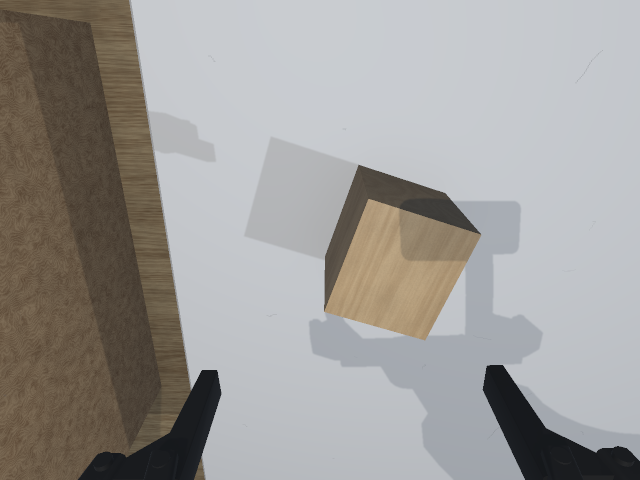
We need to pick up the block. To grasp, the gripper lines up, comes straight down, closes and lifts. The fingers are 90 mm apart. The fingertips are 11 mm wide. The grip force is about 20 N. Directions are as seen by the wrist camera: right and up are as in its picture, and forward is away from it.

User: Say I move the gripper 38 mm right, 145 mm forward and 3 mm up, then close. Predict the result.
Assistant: It slips out as the fingers close.
